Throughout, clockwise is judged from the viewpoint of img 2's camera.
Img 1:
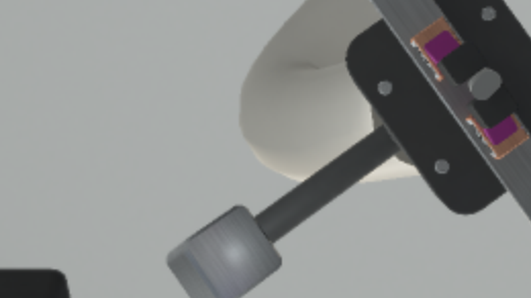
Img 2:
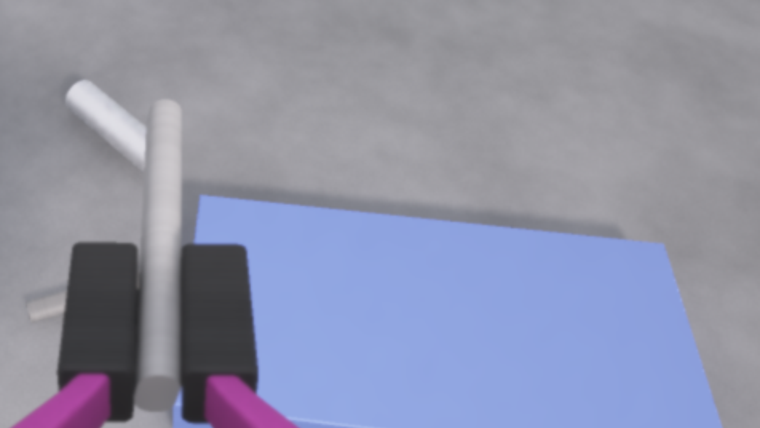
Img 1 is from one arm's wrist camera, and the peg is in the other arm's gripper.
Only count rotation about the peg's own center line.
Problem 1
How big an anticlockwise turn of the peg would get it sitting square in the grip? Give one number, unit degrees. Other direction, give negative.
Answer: 10
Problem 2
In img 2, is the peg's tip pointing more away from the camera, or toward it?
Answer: Away
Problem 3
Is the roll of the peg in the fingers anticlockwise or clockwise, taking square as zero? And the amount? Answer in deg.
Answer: Clockwise, 10°
